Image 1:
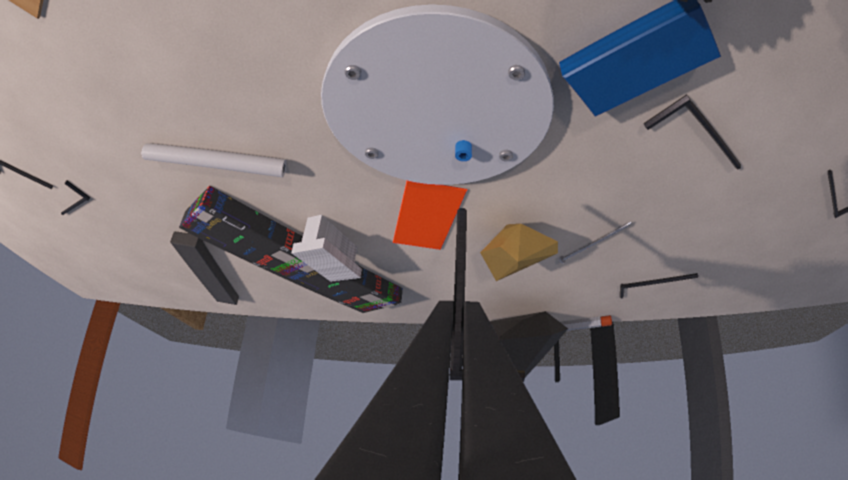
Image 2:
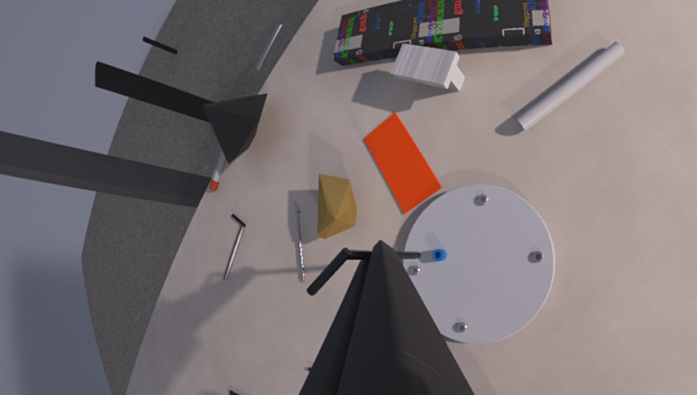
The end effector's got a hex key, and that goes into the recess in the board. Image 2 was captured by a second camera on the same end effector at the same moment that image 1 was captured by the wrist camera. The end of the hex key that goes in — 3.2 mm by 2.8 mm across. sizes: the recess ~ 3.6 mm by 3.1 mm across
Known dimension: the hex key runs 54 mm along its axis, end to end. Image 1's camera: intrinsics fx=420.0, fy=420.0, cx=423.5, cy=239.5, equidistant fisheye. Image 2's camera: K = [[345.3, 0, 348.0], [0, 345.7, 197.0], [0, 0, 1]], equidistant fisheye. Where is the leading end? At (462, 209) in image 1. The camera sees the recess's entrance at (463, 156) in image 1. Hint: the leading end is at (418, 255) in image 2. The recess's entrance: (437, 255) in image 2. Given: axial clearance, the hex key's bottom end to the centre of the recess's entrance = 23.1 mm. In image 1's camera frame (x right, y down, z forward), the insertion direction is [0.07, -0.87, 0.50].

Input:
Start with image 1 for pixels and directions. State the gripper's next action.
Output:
It's lined up and straight, so push it straight in.
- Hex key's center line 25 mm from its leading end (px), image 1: (459, 281)
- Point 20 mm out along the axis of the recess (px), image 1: (462, 202)
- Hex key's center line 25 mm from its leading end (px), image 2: (389, 255)
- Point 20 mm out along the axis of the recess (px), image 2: (421, 255)
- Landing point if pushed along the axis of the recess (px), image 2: (437, 255)
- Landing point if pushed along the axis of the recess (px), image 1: (463, 155)
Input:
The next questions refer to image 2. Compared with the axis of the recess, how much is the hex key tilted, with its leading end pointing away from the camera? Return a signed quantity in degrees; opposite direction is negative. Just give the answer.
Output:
0
